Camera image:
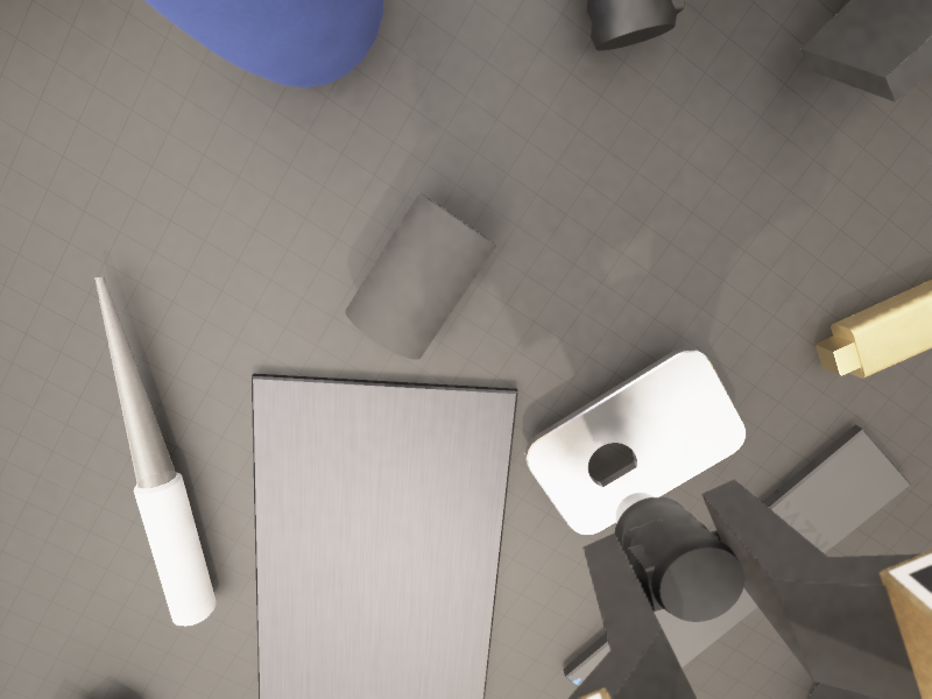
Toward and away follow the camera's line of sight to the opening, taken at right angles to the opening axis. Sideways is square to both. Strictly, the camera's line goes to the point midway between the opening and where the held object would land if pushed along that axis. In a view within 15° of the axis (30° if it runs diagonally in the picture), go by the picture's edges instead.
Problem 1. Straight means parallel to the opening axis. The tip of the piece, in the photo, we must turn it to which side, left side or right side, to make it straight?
right
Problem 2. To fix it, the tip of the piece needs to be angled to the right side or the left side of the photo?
It needs to be angled to the right side.
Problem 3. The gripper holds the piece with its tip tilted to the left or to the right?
The tip is tilted to the left.
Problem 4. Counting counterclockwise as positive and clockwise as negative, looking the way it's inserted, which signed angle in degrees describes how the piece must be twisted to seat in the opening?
19°
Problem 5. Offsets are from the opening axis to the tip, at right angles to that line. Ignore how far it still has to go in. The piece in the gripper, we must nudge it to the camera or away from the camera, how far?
To the camera, 8 mm.
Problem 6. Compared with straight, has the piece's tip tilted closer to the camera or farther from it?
Farther from the camera.
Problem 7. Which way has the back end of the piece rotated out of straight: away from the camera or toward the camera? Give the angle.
Toward the camera, 6°
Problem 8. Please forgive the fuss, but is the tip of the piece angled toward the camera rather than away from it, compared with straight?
No
